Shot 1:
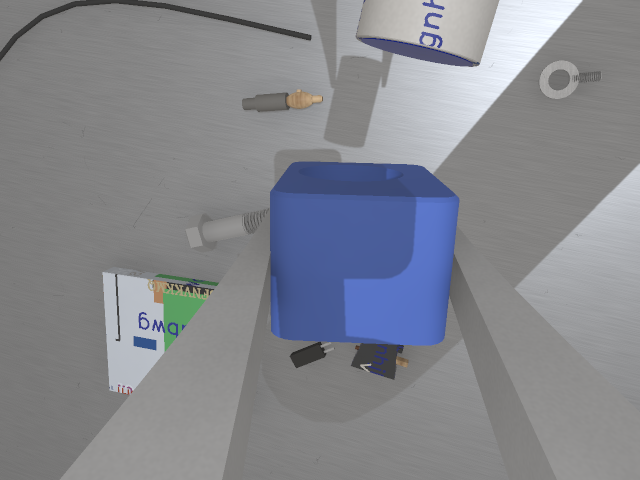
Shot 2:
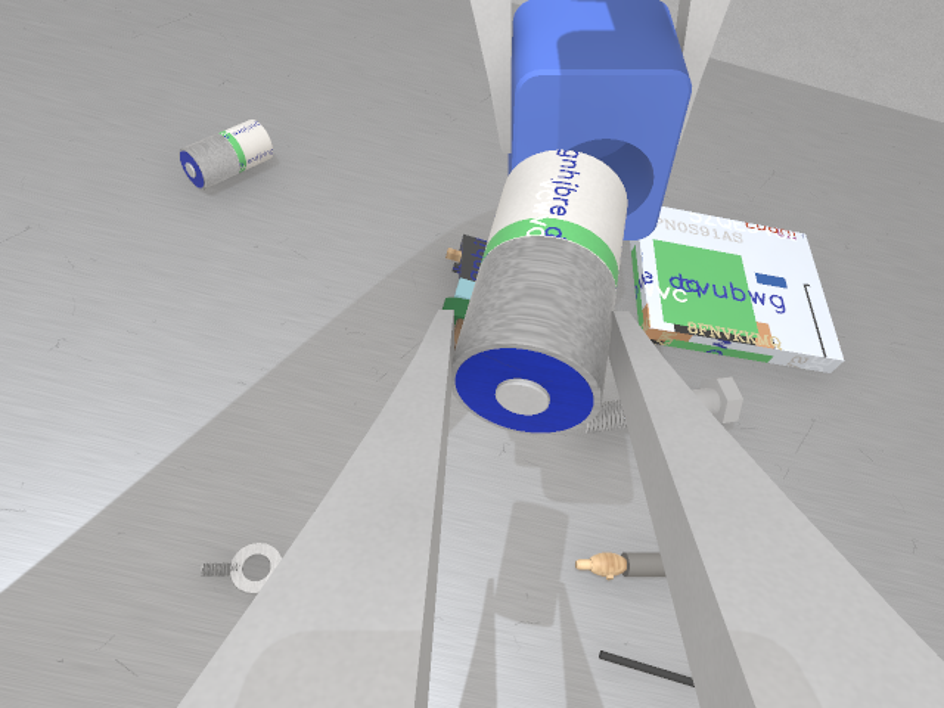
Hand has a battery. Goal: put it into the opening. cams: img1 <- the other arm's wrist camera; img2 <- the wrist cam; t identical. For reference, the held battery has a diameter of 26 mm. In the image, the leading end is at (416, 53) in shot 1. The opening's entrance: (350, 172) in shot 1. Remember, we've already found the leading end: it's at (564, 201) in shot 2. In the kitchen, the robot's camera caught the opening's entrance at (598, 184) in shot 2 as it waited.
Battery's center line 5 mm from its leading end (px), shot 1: (422, 27)
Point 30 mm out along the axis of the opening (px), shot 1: (355, 48)
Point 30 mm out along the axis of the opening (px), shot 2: (610, 270)
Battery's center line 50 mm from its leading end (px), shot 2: (523, 394)
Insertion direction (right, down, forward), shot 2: [0.02, -0.79, 0.61]
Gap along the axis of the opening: 27.8 mm
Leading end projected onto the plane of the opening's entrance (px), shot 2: (557, 122)
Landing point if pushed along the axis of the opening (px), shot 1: (406, 186)
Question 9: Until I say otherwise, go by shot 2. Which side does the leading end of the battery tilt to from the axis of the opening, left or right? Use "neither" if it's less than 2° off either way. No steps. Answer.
Right
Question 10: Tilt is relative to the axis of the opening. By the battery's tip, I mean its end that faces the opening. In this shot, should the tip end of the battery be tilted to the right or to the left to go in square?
It should be tilted to the left.
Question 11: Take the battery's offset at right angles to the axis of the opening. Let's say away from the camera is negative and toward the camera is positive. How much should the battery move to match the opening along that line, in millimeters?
-20.0 mm
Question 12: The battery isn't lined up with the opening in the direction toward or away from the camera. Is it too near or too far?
Too near
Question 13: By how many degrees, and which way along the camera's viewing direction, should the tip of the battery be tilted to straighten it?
3° toward the camera
